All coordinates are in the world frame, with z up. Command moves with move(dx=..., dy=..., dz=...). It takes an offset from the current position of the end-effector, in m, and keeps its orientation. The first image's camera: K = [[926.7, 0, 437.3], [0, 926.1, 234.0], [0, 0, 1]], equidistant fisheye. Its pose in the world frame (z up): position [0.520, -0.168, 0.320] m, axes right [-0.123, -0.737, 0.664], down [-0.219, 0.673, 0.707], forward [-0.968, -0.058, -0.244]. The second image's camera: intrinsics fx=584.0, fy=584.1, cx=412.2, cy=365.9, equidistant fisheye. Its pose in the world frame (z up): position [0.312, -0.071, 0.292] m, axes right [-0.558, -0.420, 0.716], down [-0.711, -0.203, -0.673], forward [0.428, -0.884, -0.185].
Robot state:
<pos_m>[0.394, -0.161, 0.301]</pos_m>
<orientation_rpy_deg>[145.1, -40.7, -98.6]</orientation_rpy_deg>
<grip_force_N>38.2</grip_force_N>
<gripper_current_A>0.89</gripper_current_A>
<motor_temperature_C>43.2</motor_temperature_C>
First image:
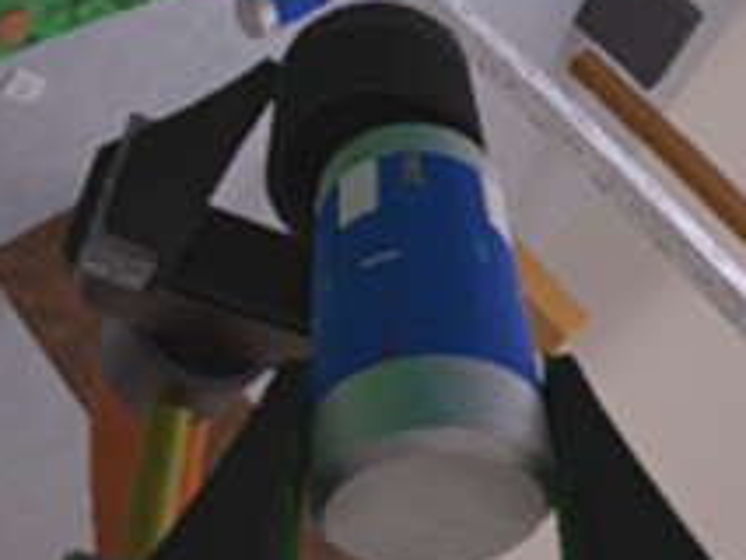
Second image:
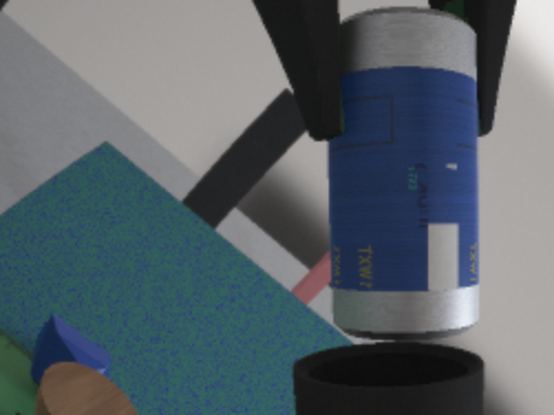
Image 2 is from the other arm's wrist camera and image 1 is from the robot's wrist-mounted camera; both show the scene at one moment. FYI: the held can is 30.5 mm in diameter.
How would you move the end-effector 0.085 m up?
move(dx=0.000, dy=0.000, dz=0.085)
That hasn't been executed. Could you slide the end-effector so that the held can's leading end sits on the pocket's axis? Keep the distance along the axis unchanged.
move(dx=0.000, dy=0.005, dz=-0.003)
